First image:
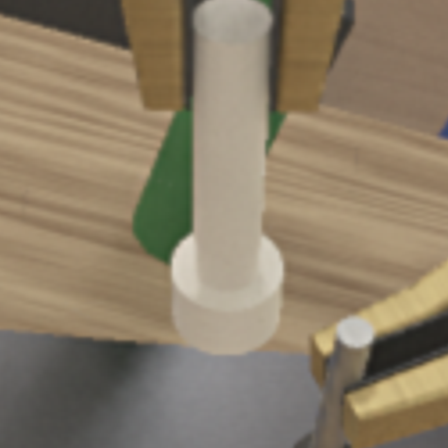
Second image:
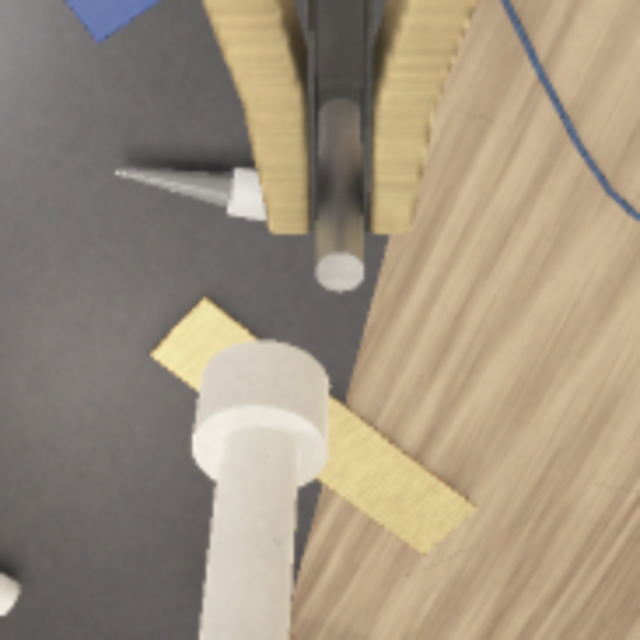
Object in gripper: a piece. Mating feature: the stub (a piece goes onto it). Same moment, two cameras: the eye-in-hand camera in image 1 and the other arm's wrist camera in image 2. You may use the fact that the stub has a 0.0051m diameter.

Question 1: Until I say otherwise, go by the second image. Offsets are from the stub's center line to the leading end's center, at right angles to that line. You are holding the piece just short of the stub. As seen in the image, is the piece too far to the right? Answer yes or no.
No
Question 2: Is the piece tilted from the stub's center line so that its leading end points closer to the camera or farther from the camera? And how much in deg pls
closer, 3°
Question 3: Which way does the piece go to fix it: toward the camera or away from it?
Toward the camera, 16.1 mm.
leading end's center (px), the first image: [226, 313]
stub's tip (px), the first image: [355, 331]
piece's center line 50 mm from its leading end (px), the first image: [232, 24]
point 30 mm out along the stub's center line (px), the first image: [392, 178]
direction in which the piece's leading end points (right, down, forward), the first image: [-0.02, 0.72, 0.69]
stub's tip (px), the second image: [340, 272]
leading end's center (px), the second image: [265, 384]
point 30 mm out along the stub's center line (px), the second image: [340, 487]
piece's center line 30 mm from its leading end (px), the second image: [246, 609]
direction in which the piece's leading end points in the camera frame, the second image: [0.02, -0.66, 0.75]
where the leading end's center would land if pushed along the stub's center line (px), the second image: [265, 381]
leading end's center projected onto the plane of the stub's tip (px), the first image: [226, 316]
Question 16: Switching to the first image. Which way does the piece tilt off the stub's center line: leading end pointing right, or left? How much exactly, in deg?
right, 3°
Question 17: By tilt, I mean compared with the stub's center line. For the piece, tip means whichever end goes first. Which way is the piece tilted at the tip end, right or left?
Right
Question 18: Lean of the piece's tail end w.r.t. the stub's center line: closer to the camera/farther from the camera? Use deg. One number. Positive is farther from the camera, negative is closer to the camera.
-1
